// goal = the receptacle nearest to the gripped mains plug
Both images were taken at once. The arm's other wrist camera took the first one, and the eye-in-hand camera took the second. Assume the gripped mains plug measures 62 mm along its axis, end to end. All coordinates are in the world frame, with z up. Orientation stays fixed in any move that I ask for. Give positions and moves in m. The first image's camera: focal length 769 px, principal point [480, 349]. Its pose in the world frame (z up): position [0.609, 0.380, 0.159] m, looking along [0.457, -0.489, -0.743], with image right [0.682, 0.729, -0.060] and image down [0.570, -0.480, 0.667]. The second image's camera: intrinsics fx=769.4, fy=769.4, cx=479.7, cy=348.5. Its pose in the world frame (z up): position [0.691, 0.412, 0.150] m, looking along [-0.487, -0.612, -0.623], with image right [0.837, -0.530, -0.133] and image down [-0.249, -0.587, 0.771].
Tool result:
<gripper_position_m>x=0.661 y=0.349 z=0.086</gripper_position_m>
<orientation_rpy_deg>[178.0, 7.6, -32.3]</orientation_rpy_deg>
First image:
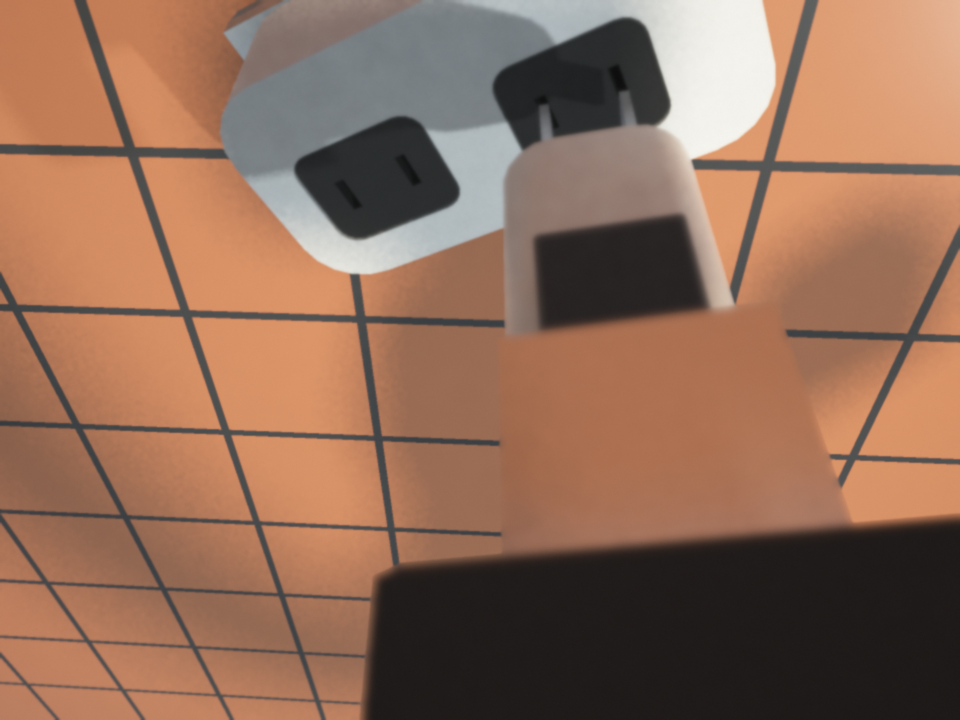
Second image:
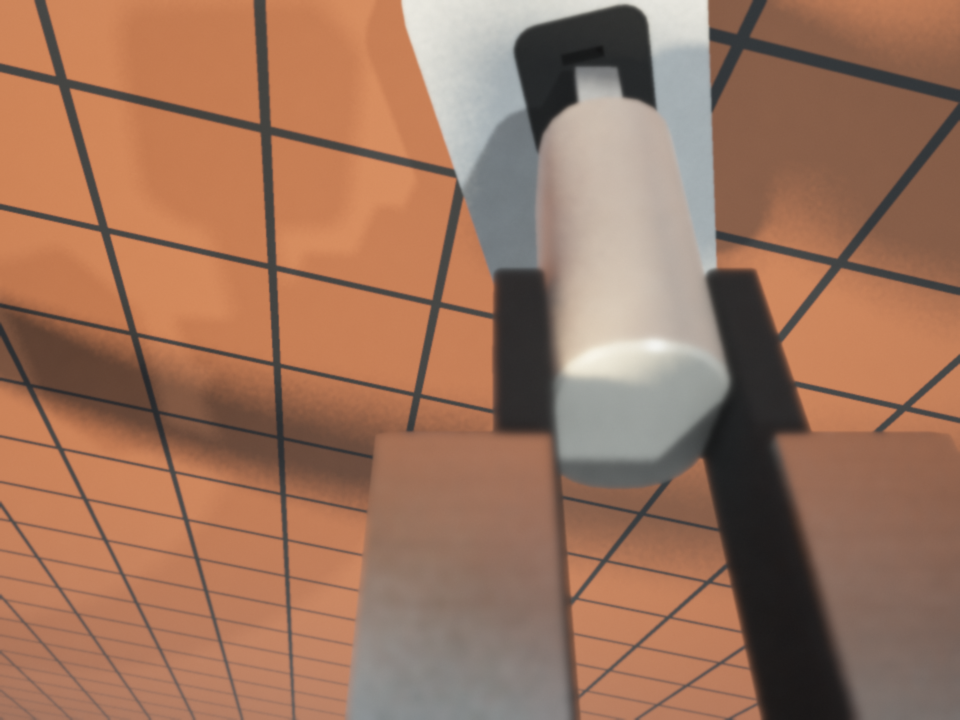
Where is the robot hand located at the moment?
x=0.661 y=0.349 z=0.086
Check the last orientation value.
[178.0, 7.6, -32.3]
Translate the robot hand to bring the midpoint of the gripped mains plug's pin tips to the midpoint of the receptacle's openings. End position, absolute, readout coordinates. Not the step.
x=0.660 y=0.349 z=0.081
